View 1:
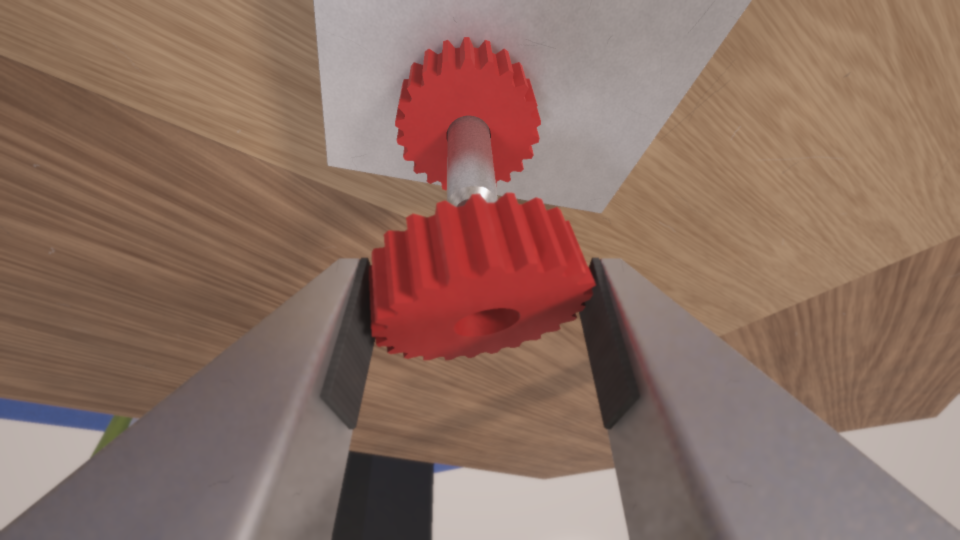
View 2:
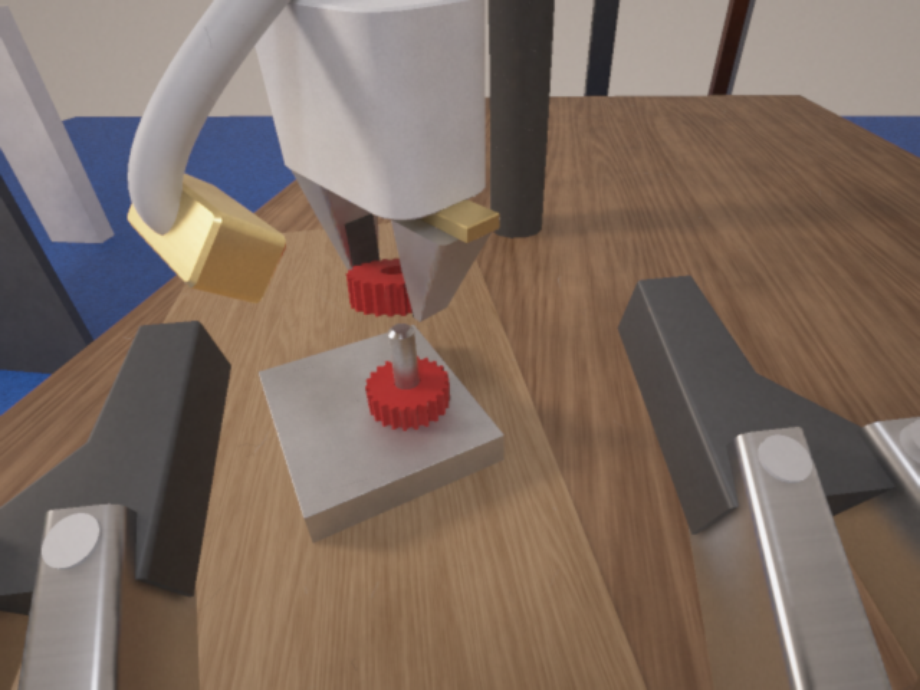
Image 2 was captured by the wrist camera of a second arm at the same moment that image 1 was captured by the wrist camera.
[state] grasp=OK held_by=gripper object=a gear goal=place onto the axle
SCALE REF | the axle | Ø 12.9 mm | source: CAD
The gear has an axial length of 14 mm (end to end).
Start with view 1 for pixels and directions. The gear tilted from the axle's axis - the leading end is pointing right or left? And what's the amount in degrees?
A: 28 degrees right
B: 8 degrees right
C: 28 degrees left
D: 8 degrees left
D
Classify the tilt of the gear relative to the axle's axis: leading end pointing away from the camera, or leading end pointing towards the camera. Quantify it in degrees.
towards, 8 degrees
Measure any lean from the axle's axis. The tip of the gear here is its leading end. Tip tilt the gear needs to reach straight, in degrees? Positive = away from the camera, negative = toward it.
+8°
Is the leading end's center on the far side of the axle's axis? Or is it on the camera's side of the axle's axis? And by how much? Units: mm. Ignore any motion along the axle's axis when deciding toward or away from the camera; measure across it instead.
far side, 0.1 mm
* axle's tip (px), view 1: [472, 212]
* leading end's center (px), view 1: [473, 263]
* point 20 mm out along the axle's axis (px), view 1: [476, 276]
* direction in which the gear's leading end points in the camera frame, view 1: [-0.20, -0.85, 0.49]
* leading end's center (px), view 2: [397, 299]
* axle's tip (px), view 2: [400, 328]
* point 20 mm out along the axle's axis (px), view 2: [396, 292]
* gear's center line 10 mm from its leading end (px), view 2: [396, 279]
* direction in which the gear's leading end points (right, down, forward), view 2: [0.03, 0.91, 0.41]
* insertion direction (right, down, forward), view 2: [0.03, 0.81, 0.59]
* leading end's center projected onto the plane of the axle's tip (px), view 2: [401, 328]
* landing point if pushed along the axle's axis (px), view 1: [471, 212]
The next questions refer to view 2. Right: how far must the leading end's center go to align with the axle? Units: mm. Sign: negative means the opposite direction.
-0.3
